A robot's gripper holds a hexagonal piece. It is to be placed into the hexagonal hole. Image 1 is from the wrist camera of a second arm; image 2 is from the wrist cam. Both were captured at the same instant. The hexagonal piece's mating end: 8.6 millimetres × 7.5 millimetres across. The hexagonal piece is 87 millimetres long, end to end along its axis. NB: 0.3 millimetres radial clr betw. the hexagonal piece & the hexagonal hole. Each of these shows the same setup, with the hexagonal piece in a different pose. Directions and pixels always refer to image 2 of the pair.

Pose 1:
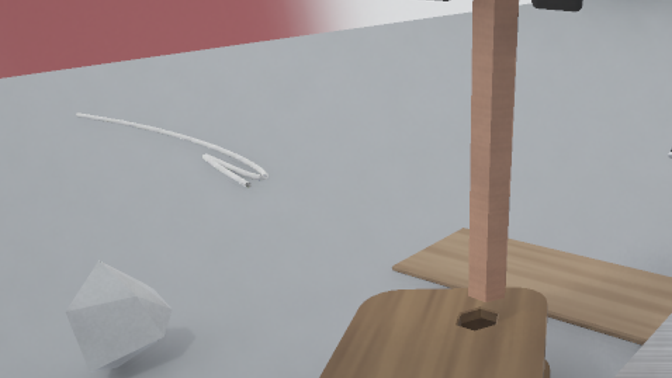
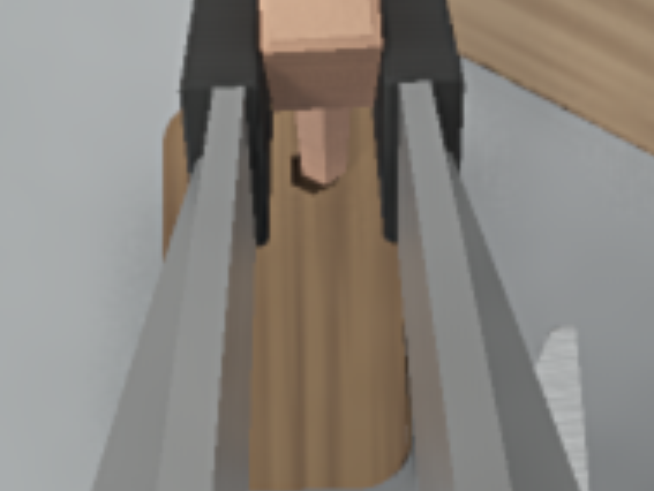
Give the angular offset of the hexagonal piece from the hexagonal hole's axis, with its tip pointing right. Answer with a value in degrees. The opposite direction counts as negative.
-6.4

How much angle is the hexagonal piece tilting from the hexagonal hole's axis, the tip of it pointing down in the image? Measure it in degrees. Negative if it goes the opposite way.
-1.1

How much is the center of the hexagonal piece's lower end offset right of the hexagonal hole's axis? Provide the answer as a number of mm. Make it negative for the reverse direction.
+3

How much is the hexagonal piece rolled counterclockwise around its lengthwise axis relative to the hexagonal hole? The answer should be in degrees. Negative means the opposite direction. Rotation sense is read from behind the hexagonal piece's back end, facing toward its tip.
+1.6

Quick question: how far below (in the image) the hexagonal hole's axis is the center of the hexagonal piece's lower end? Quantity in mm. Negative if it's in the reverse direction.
0

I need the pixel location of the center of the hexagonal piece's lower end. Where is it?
(323, 160)

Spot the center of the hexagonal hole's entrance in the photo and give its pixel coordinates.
(313, 168)

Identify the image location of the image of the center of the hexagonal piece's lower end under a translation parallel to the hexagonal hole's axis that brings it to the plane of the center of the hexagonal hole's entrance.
(328, 168)

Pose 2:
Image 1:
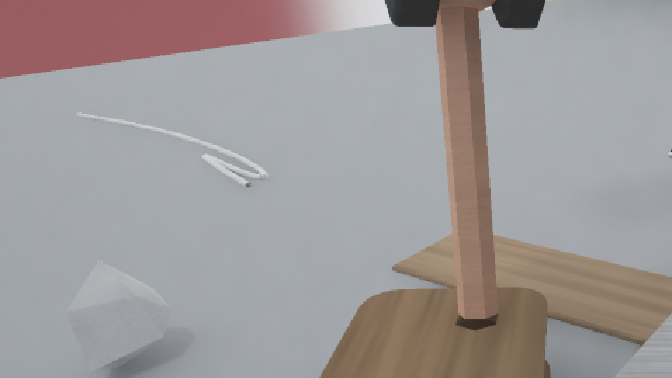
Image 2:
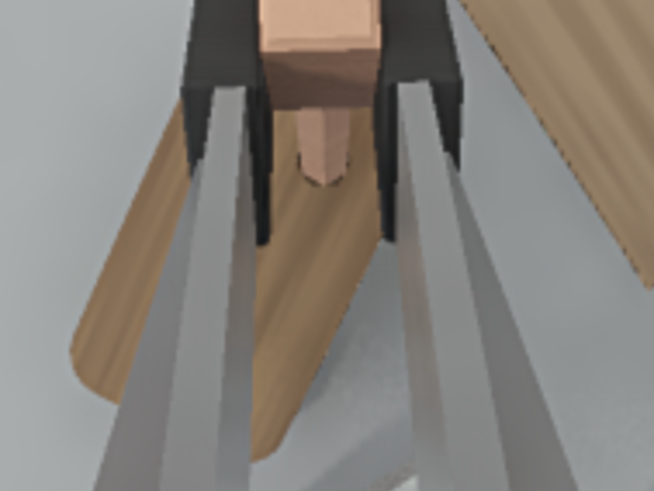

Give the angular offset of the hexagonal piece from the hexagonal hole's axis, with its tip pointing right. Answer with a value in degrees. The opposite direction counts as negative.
-5.1

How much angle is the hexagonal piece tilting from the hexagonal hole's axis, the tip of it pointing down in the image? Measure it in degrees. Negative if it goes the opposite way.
+13.2

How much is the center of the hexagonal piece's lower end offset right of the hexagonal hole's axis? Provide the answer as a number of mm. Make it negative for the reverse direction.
0

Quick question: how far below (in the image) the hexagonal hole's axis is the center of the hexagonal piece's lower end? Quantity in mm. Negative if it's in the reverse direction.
0

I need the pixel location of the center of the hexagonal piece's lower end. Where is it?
(324, 160)

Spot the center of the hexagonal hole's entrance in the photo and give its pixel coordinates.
(323, 159)

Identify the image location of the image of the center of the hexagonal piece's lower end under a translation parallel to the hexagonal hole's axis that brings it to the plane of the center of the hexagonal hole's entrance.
(324, 160)

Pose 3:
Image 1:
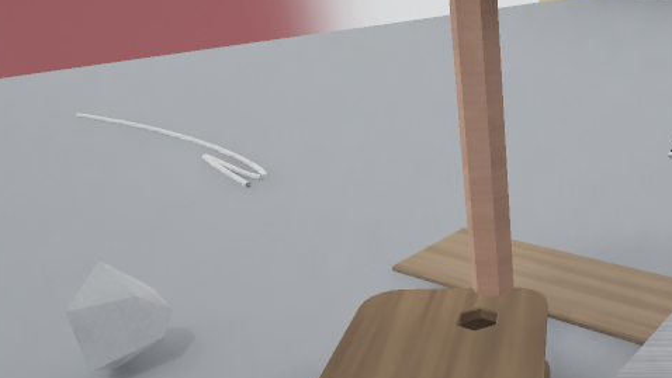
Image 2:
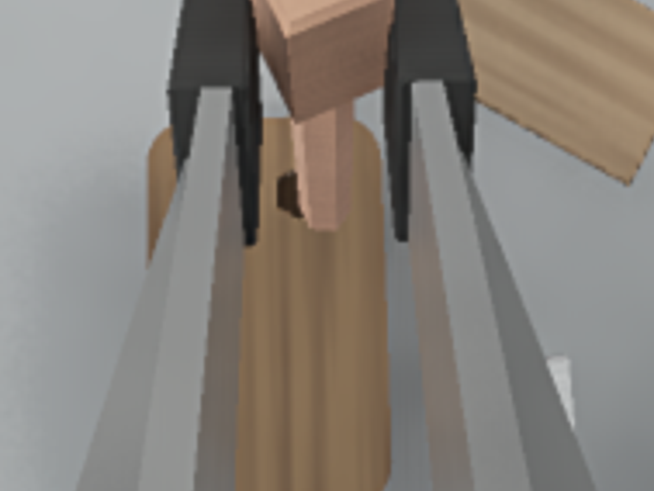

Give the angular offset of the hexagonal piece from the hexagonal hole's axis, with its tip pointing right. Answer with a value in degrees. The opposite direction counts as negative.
+0.3

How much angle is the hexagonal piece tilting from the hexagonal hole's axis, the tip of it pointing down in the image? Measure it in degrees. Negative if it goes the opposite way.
+7.6

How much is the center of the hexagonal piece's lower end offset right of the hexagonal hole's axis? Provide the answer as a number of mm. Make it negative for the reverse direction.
+5

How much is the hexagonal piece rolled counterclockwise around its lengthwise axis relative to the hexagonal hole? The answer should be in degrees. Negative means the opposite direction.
+22.9

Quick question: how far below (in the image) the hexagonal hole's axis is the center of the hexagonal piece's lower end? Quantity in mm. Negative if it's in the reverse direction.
+4

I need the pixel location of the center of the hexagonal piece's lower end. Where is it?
(325, 208)

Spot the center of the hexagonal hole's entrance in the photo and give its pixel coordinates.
(299, 192)

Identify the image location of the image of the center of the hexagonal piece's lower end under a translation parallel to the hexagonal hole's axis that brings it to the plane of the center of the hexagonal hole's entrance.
(325, 217)

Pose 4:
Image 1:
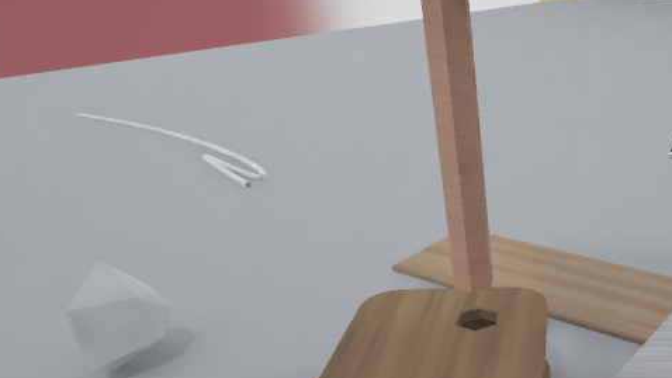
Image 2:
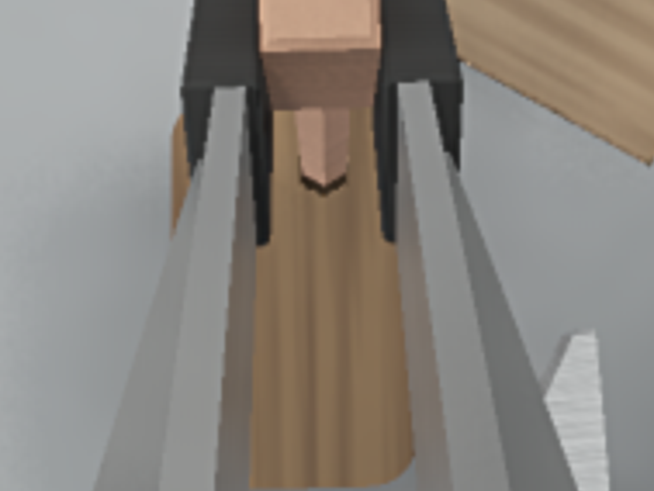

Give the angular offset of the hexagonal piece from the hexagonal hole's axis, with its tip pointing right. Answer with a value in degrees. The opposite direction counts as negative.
0.0

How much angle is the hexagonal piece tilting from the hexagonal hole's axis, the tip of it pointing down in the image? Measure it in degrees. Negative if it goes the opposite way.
0.0

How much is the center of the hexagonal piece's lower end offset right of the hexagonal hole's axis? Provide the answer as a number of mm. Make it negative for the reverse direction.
0

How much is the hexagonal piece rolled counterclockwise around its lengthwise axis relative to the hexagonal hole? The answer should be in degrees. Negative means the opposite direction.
0.0

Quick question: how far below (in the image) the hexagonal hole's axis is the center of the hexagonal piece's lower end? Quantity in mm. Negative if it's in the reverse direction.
0

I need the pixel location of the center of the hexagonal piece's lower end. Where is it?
(324, 160)

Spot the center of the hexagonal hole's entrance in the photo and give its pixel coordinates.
(324, 170)

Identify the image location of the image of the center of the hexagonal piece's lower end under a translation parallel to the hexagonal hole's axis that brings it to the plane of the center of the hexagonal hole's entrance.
(324, 170)
